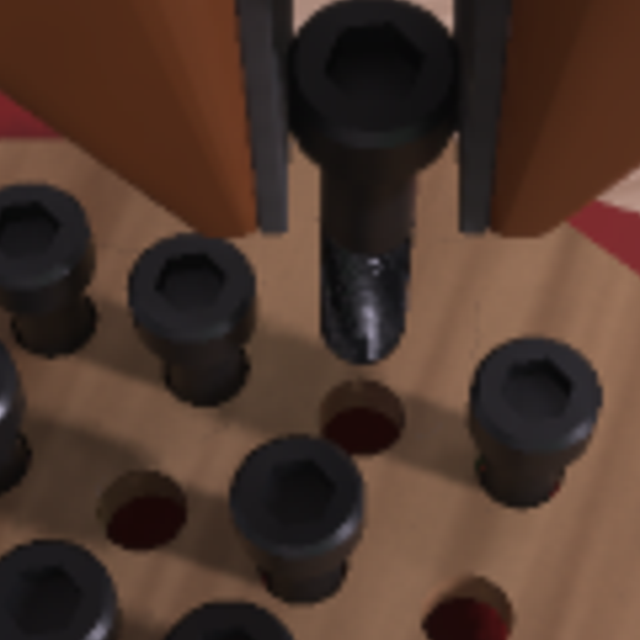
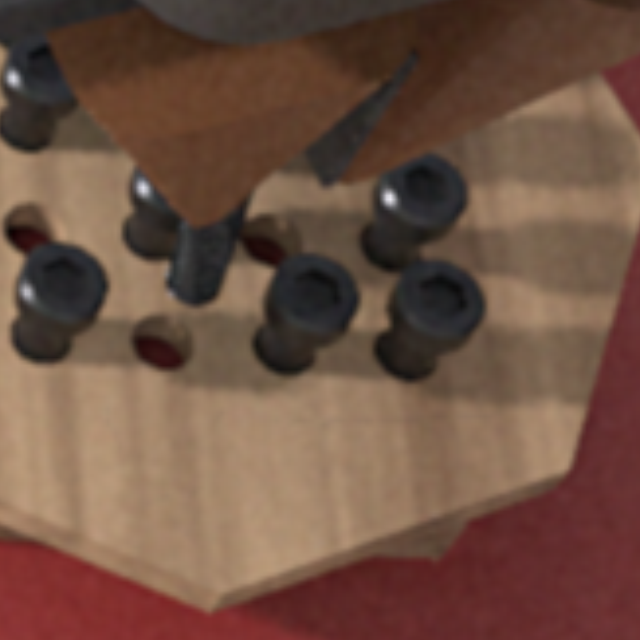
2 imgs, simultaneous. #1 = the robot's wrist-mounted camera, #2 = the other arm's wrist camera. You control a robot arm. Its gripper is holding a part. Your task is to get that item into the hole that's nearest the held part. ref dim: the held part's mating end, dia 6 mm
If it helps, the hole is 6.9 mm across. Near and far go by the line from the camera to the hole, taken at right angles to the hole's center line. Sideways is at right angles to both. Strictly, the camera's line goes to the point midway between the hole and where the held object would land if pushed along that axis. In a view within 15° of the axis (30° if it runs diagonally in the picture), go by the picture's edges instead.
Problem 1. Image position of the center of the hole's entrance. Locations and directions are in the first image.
(361,418)
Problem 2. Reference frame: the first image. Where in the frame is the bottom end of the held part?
(362,328)
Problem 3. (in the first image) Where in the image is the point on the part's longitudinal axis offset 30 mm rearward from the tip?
(372,103)
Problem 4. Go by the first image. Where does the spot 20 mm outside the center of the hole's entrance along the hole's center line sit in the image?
(361,285)
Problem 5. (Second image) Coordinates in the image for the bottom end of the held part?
(192,284)
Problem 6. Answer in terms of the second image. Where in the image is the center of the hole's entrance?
(162,342)
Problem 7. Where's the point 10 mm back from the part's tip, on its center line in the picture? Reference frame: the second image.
(210,230)
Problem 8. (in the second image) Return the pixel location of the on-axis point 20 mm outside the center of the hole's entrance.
(206,253)
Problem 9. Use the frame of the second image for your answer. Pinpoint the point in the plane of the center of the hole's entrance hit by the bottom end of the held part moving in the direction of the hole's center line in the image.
(163,344)
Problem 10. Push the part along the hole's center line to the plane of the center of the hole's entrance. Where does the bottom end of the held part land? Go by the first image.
(361,415)
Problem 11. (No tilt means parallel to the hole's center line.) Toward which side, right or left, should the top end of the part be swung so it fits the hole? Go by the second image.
right
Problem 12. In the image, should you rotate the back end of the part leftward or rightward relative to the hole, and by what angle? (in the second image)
Rightward, 5°
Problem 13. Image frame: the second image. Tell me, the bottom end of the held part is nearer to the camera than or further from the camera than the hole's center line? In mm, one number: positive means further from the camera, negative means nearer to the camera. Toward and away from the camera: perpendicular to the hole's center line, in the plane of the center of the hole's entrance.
0
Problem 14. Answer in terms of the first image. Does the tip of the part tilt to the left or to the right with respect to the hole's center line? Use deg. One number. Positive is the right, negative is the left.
-1
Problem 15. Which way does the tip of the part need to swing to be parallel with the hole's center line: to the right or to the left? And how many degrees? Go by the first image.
Right, 1 degree
